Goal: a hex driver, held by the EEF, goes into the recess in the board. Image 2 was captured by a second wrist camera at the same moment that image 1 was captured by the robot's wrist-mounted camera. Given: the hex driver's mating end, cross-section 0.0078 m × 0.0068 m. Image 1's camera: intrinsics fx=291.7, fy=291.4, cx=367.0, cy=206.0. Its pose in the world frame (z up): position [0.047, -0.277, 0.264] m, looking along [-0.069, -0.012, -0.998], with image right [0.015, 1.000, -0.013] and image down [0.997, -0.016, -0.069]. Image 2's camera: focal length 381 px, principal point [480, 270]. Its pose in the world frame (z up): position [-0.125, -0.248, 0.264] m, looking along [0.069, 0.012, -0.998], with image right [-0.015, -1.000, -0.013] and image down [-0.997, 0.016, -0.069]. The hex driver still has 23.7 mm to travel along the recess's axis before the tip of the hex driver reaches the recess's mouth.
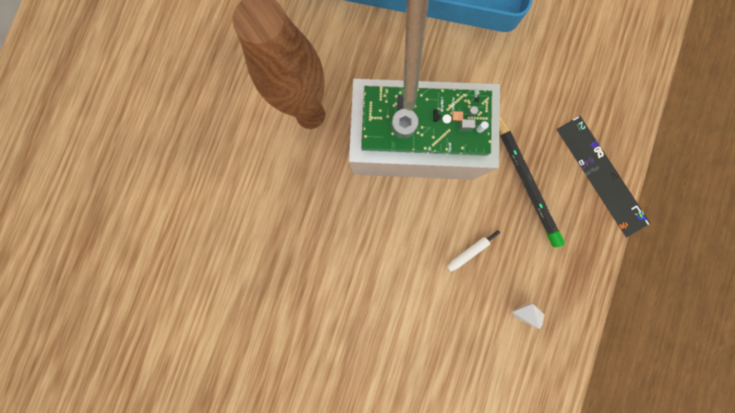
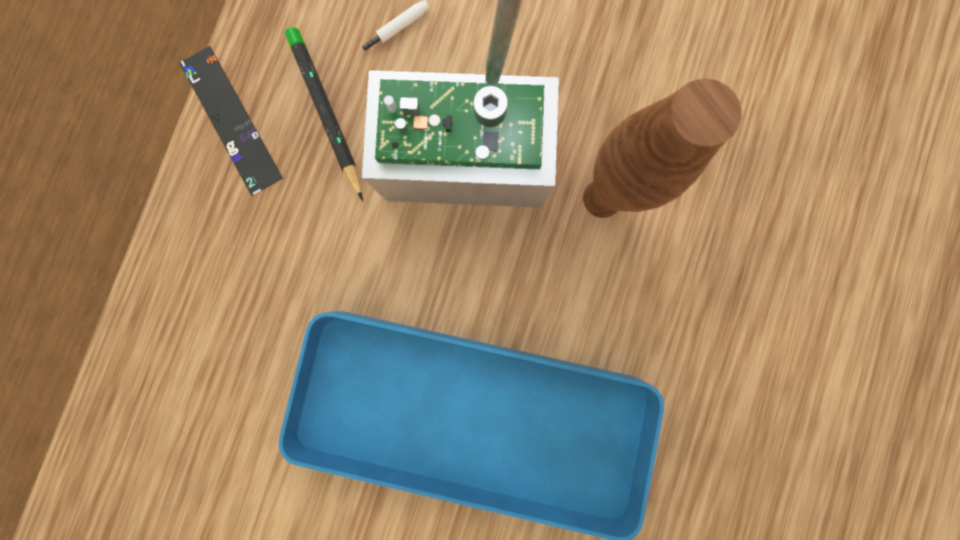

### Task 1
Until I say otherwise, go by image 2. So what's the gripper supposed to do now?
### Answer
Swing the hex driver's top 5.1° left and 7.3° away from the camera, pivoting on its lower end. Shift the hex driver 0.8 mm away from the camera. Then slide it straight in.

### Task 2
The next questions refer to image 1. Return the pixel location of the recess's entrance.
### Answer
[405, 121]

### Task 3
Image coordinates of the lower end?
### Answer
[409, 105]

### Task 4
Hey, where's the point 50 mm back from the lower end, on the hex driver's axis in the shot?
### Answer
[414, 42]

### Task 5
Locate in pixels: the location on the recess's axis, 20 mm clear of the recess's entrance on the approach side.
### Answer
[409, 109]

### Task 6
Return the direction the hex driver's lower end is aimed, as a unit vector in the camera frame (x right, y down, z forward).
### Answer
[0.10, 0.20, 0.98]

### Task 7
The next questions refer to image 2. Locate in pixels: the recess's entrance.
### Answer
[490, 102]

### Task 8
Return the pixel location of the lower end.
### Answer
[492, 77]

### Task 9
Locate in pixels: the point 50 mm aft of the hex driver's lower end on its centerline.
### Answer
[507, 10]

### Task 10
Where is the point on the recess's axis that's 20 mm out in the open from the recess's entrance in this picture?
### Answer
[491, 80]

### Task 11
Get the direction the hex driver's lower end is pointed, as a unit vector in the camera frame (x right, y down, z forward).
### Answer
[-0.07, -0.06, 1.00]

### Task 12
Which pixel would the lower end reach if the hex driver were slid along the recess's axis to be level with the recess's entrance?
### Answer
[491, 103]

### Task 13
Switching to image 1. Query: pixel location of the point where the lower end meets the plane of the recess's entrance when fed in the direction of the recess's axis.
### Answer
[404, 120]

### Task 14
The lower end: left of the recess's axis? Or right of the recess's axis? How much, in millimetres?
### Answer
left, 0.5 mm

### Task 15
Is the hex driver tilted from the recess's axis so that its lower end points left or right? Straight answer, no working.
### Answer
right

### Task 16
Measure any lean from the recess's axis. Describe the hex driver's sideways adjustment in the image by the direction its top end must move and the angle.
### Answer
Right, 6.9°
